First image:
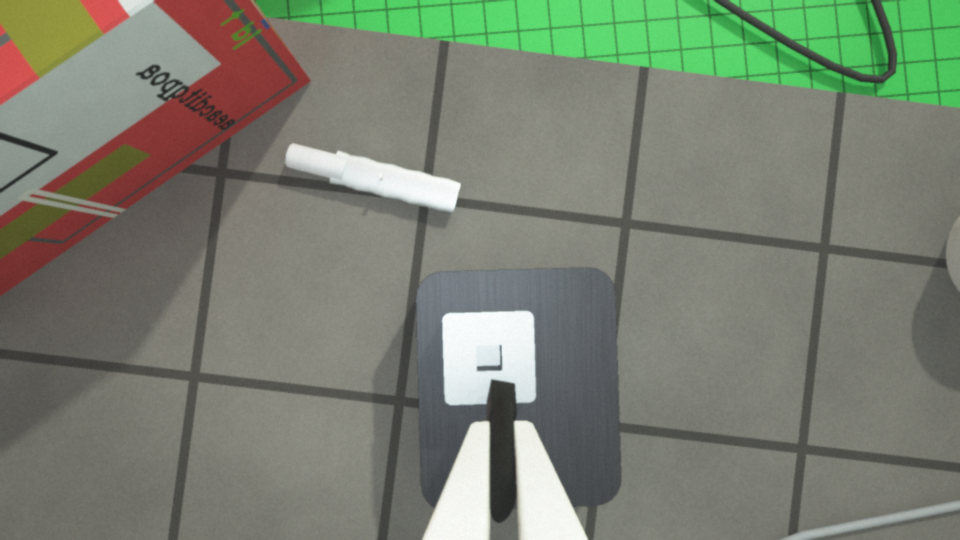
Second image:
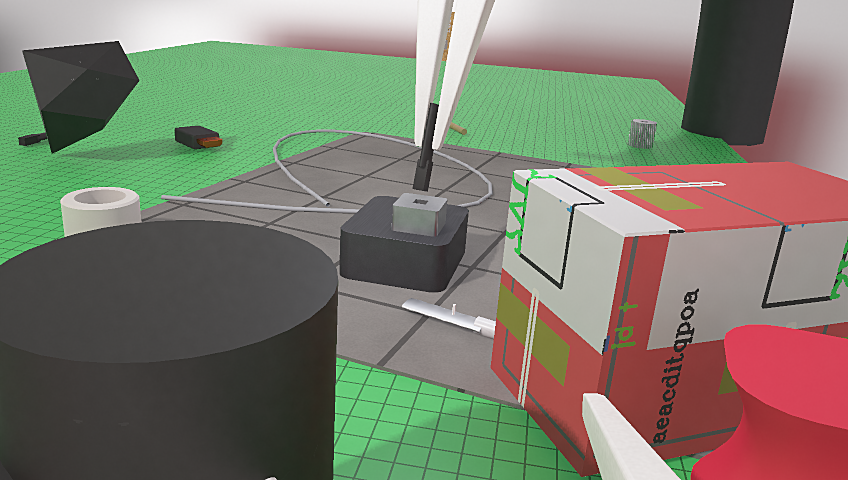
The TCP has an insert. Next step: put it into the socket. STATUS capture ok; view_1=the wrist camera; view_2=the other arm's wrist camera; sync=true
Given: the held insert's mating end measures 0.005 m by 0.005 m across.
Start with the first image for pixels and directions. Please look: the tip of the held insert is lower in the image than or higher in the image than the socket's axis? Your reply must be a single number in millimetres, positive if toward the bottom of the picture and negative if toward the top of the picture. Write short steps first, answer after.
Tip at (500, 391), socket at (489, 358)
Gap along the axis ≈ 2.7 mm
Pushed straight in, it lands at (500, 389)
Its miss has a component of 31.2 px toward the bottom of the picture
Scale that way ≈ 4.83 px/mm
Offset = 31.2 / 4.83 = 6.5 mm
So: 6.5
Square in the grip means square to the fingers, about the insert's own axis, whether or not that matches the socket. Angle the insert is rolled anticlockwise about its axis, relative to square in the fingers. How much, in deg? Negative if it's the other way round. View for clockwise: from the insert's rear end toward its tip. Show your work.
Across its tip, its midline runs from (488, 389) to (512, 393)
Square in the fingers, that would run from (488, 391) to (512, 391)
So it's rolled about 12° clockwise
So: -12
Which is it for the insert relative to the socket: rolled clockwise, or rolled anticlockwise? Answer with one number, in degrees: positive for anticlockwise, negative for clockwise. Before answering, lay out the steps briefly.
Across its tip, its midline runs from (488, 389) to (512, 393)
Matched to the socket, that would run from (488, 391) to (512, 391)
So it's rolled about 12° clockwise
So: -12
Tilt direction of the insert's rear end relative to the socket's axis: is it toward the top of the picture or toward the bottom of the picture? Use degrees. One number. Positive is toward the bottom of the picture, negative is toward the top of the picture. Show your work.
Tip at (500, 391)
30 mm back along its center line: (502, 476)
If it were straight, that would be at (511, 421)
The difference has a component of 58.1 px toward the bottom of the picture
At about 6.27 px/mm, that's 58.1 / 6.27 = 9.3 mm
Its rear end leans asin(9.3 / 30) = 18° that way, so its tip points toward the top of the picture
So: 18
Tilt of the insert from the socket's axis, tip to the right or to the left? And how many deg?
2° right
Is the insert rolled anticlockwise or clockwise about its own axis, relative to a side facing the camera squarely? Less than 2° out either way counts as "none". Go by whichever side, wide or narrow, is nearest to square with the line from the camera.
Clockwise
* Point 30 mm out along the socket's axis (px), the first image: (496, 378)
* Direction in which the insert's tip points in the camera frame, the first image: [0.02, -0.29, 0.96]
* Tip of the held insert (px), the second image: (420, 190)
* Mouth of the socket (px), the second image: (420, 201)
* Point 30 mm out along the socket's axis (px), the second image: (425, 128)
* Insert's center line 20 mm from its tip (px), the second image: (429, 142)
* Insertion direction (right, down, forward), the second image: [-0.07, 0.93, 0.35]
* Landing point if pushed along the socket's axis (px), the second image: (419, 196)
